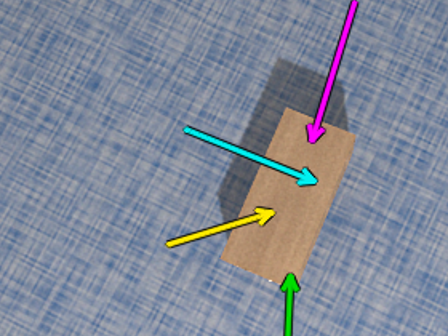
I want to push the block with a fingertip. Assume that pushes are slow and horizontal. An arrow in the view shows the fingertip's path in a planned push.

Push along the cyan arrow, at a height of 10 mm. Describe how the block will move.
It slides, and turns clockwise by about 45° (seen from above).
